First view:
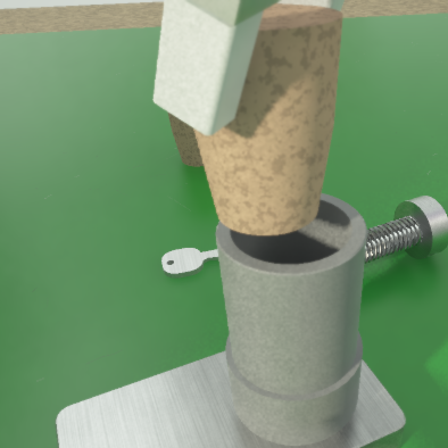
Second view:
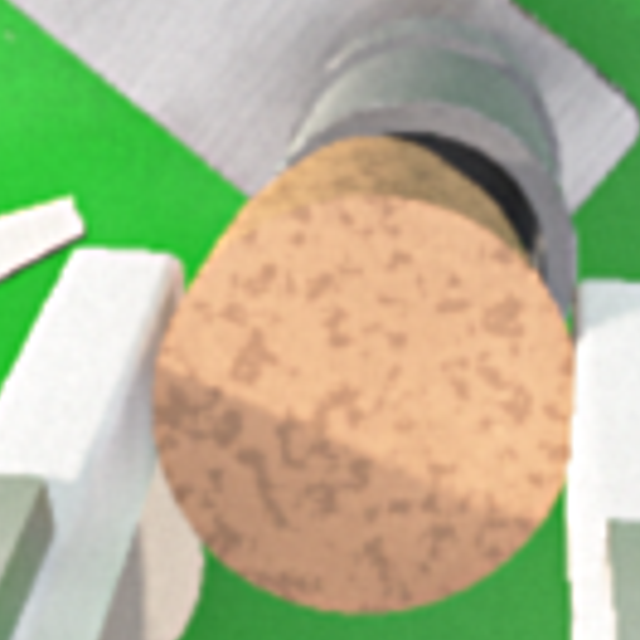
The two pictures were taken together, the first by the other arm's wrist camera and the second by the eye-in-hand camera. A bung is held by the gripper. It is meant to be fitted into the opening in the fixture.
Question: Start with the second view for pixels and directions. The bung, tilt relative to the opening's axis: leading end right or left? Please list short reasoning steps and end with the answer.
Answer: Leading end at [372, 245]
30 mm back along its center line: [369, 339]
If it were straight, that would be at [349, 345]
The difference has a component of 19.1 px right
At about 10.9 px/mm, that's 19.1 / 10.9 = 1.8 mm
Its rear end leans asin(1.8 / 30) = 3° that way, so its leading end points left
Answer: Left

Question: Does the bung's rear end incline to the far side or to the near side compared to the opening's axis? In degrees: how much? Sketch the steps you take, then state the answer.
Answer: Leading end at [372, 245]
30 mm back along its center line: [369, 339]
If it were straight, that would be at [349, 345]
The difference has a component of 8.9 px to the near side
At about 10.6 px/mm, that's 8.9 / 10.6 = 0.8 mm
Its rear end leans asin(0.8 / 30) = 2° that way, so its leading end points to the far side
Answer: Near side, 2°

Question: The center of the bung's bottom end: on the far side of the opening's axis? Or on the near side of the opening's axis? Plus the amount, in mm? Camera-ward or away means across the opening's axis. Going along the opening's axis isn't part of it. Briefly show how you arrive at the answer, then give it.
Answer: The second view: leading end at [372, 245], opening at [413, 263]
The first view: leading end at [267, 209], opening at [291, 226]
Let g be the gap along the axis, d the offset away from the second view's camera, and s the offset to the right in the second view
s ≈ -5.1 mm
In the second view it looks -1.5 mm out along the axis: 0.31 g + 0.95 d + 0.05 s = -1.5
In the first view it looks 4.6 mm out along the axis: 0.83 g - 0.32 d + 0.45 s = 4.6
Solving: g = 6.9 mm, d = -3.6 mm
Answer: Near side, 3.6 mm

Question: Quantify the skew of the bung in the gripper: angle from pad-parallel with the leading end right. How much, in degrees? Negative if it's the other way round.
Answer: -6
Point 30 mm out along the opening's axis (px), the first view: [288, 118]
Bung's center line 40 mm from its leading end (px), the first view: [260, 40]
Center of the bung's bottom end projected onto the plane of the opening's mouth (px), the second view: [376, 227]
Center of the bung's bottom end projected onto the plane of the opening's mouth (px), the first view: [269, 232]
